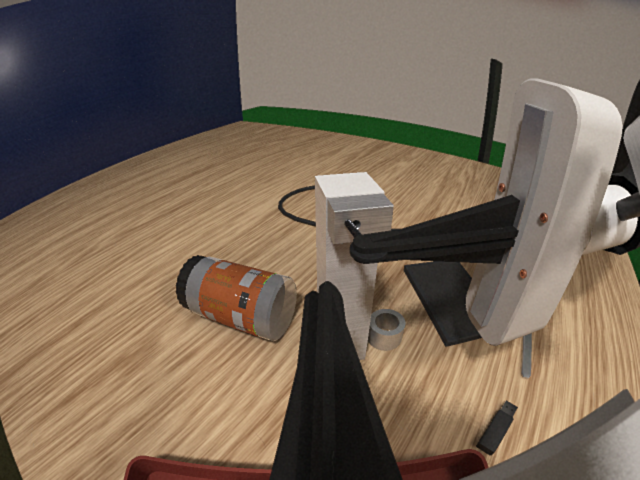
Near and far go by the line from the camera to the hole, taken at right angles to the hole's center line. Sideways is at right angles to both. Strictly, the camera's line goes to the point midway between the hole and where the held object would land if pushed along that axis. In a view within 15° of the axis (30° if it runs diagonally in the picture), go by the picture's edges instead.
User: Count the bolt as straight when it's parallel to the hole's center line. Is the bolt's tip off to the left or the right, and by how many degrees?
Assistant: The left, 4.9°
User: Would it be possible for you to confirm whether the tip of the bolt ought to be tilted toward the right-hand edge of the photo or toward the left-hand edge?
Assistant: It ought to be tilted toward the right-hand edge.
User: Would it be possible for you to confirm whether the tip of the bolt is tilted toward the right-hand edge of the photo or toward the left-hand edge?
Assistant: It is tilted toward the left-hand edge.
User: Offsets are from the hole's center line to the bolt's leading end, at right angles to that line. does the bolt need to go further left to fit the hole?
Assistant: no
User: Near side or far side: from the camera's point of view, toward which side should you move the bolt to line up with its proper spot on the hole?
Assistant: Far side
